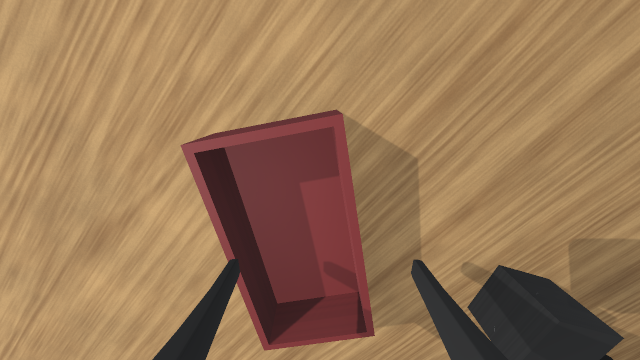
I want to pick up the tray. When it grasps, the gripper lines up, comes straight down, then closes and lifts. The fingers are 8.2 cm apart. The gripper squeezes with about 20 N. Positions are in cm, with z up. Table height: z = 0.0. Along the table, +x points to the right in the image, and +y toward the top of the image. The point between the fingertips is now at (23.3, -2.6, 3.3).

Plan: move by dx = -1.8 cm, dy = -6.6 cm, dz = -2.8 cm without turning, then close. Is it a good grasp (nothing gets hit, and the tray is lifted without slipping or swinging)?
No

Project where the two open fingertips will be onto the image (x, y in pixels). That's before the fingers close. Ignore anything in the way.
(238, 314) and (357, 314)

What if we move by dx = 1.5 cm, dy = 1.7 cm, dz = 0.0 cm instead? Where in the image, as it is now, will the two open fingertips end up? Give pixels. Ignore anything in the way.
(268, 234) and (451, 235)

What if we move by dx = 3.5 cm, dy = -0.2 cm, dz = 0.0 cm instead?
(312, 268) and (483, 269)
